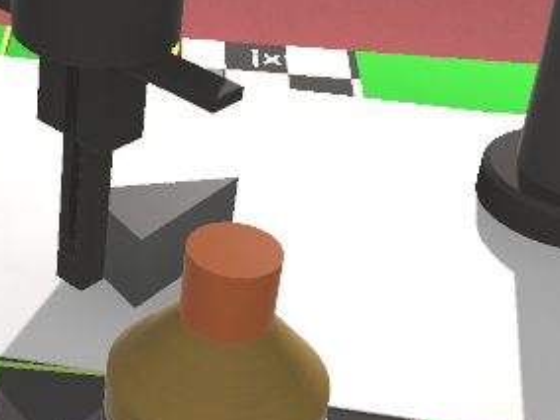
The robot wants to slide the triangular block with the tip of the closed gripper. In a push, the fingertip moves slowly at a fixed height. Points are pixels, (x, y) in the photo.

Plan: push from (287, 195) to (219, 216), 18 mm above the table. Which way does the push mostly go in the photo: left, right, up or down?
left

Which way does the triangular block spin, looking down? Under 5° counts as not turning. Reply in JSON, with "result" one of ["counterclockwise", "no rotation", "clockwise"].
{"result": "no rotation"}
